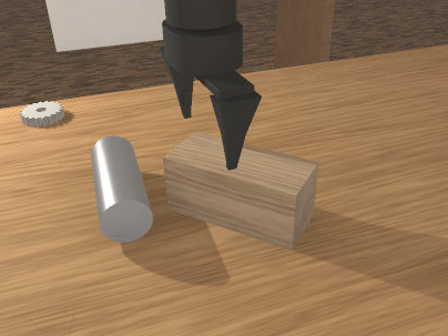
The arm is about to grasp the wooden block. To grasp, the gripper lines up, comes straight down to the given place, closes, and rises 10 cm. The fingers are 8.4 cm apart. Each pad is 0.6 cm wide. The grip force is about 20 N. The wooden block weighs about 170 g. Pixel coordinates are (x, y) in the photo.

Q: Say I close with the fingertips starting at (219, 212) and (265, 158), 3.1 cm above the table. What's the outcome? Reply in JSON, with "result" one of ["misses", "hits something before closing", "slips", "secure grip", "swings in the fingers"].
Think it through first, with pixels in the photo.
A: Way in: clear.
The fingers overlap it by 2.0 cm from their tips.
Width at the pads: 4.8 cm
Once gripped, the pads press on it head-on.
Weight: about 170 g
Center of mass: (240, 186), 0.5 cm horizontally from the middle of where it's gripped
The pads can hold that.
Answer: {"result": "secure grip"}
